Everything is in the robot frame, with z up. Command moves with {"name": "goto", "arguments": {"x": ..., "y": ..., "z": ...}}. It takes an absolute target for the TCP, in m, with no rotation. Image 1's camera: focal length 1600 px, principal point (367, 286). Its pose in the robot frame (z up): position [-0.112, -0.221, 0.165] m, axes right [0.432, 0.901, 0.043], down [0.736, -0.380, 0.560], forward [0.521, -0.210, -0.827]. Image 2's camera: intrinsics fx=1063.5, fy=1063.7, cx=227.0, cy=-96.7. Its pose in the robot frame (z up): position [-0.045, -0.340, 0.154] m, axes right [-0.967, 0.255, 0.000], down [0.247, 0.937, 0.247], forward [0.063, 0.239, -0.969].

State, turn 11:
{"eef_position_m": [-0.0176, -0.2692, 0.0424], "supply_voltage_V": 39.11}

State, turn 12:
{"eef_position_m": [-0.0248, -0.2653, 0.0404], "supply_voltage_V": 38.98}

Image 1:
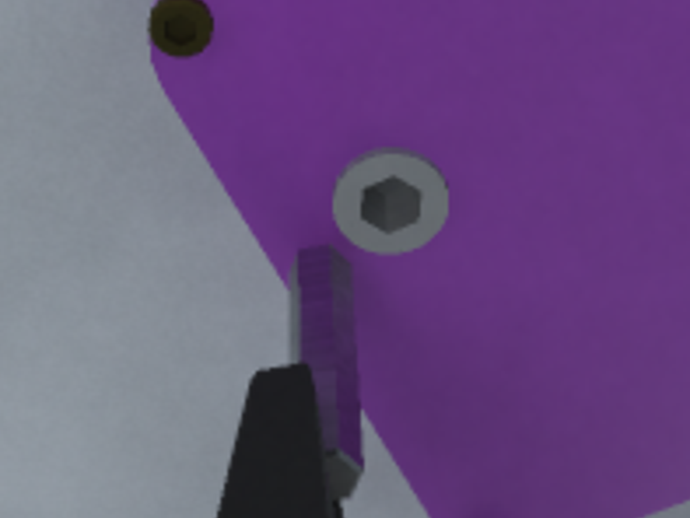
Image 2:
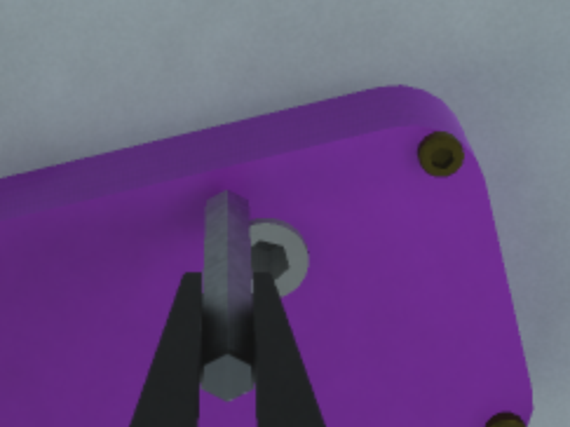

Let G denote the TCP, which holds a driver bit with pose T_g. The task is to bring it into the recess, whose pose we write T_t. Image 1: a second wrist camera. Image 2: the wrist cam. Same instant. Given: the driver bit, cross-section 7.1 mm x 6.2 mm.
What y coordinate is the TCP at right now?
-0.2653 m
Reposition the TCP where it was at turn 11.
{"name": "goto", "arguments": {"x": -0.0176, "y": -0.2692, "z": 0.0424}}
